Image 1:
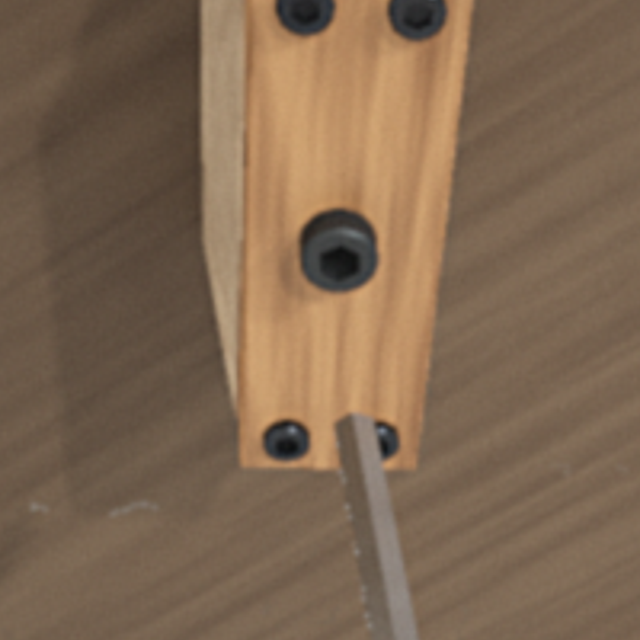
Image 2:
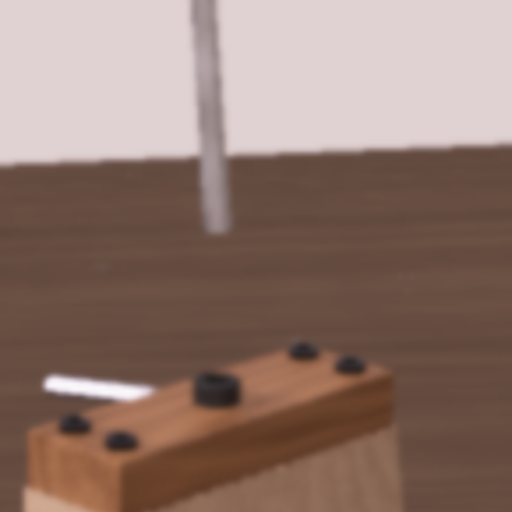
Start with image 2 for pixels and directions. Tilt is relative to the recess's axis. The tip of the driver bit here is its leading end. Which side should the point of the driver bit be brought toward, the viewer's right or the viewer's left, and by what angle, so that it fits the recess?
The viewer's left, 4.1°
